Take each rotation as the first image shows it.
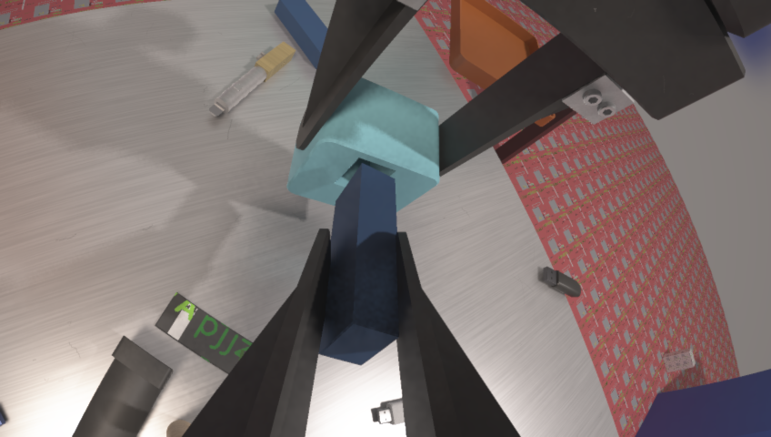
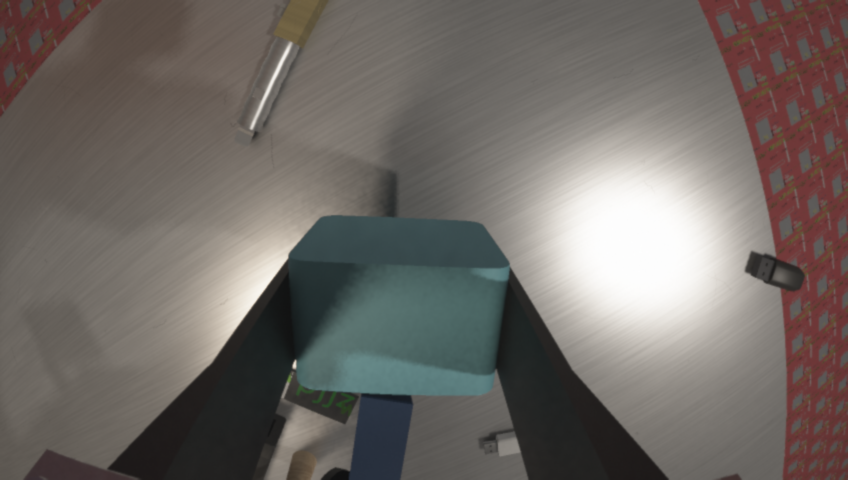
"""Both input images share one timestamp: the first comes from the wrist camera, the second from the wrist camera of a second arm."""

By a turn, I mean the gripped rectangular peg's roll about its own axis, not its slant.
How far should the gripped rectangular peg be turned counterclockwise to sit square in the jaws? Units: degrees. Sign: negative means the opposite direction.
28
